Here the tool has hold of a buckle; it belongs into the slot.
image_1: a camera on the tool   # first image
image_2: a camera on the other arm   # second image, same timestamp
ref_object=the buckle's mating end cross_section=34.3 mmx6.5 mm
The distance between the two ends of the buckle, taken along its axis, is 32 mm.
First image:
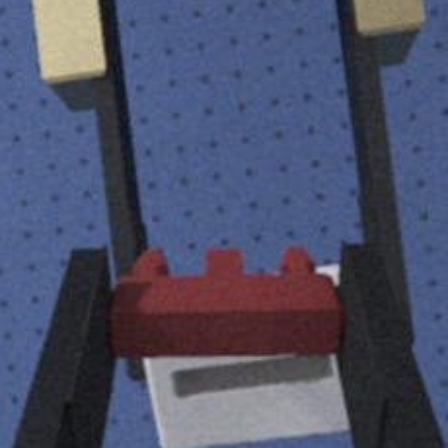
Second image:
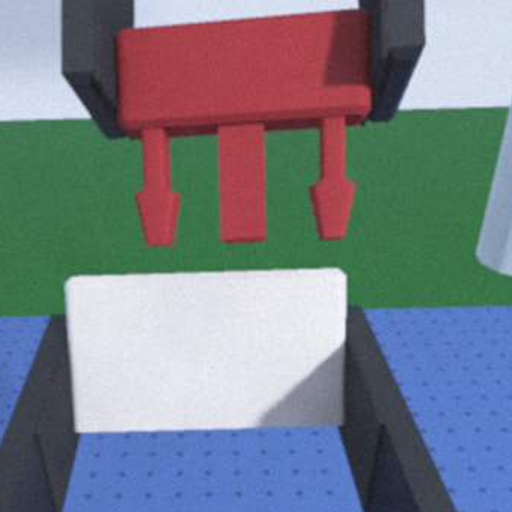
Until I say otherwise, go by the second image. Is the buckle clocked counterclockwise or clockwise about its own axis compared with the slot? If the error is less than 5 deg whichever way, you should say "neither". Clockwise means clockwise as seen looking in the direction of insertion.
clockwise

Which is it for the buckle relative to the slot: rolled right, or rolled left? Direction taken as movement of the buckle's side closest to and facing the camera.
left

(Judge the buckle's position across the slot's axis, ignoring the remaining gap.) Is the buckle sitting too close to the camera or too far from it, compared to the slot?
Too close

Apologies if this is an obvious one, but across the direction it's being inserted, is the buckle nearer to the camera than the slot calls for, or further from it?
nearer
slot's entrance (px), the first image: [252, 375]
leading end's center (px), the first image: [224, 263]
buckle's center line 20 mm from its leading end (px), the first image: [224, 303]
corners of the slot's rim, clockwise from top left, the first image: [170, 371], [331, 351], [333, 380], [175, 399]
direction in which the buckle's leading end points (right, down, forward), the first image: [0.01, -0.42, 0.91]
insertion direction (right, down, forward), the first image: [0.01, -0.42, 0.91]
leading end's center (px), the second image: [243, 242]
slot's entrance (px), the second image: [224, 272]
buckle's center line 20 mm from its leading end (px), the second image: [241, 111]
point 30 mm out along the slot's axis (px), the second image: [220, 121]
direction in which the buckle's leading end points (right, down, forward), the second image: [0.03, 0.99, 0.14]
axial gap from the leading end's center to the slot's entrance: 4.6 mm
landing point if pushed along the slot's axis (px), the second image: [244, 271]
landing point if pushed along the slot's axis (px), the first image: [224, 255]

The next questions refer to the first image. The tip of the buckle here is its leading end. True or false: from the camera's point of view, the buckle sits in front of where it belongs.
True

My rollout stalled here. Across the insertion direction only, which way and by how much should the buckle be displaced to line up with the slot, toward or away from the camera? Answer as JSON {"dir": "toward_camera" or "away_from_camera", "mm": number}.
{"dir": "away_from_camera", "mm": 27.8}
